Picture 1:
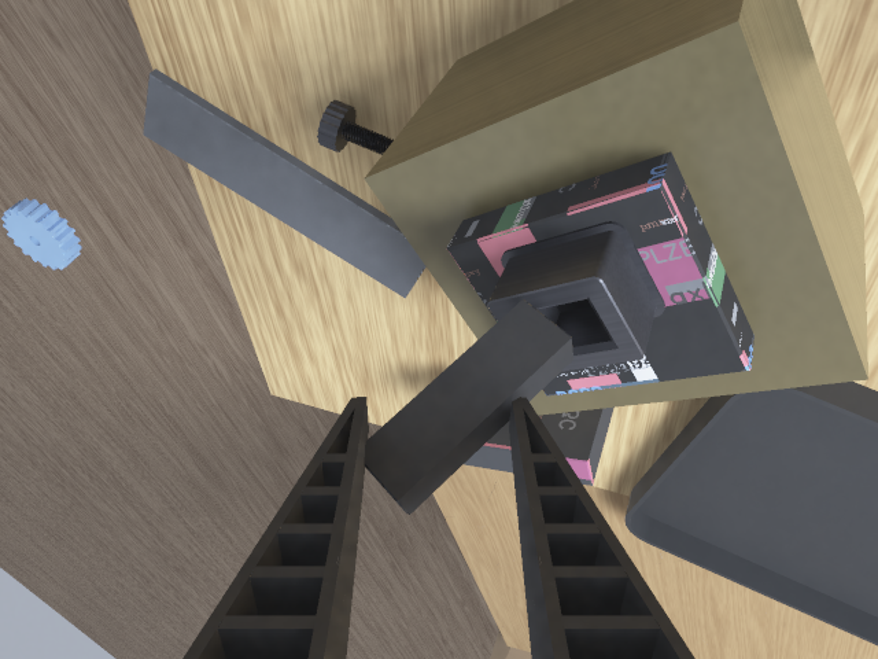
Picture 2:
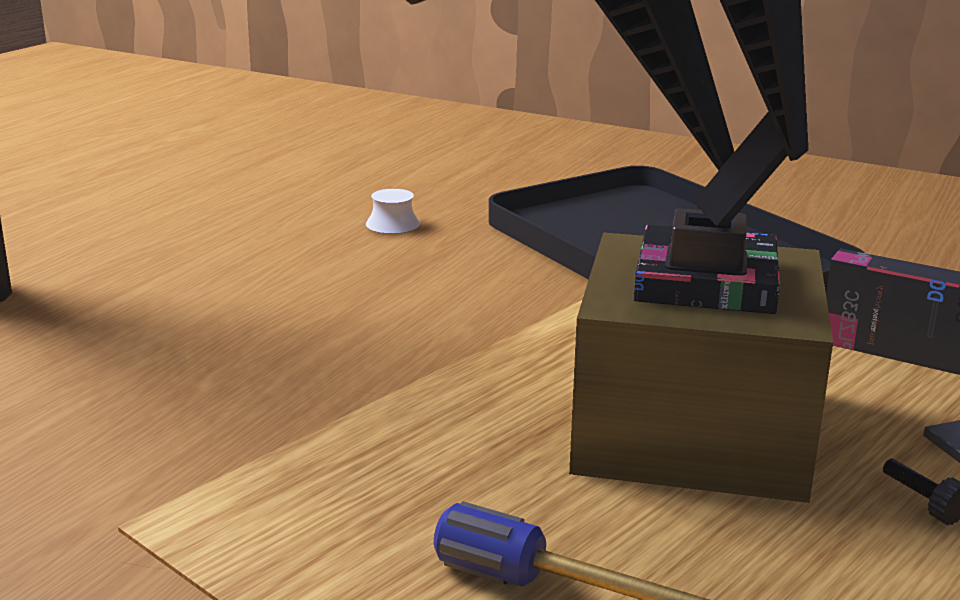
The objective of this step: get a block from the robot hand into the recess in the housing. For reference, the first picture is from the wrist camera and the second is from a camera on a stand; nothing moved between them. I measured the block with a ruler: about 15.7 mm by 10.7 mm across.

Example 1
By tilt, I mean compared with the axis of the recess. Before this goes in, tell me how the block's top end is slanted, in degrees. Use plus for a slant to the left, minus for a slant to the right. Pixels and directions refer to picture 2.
-33.1°
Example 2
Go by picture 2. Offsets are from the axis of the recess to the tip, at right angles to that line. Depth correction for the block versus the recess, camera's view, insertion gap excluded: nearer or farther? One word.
farther
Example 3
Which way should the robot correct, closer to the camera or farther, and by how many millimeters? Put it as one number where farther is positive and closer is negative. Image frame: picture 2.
+5.5 mm
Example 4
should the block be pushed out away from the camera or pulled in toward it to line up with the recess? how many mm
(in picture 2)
pushed out away from the camera, 5.5 mm
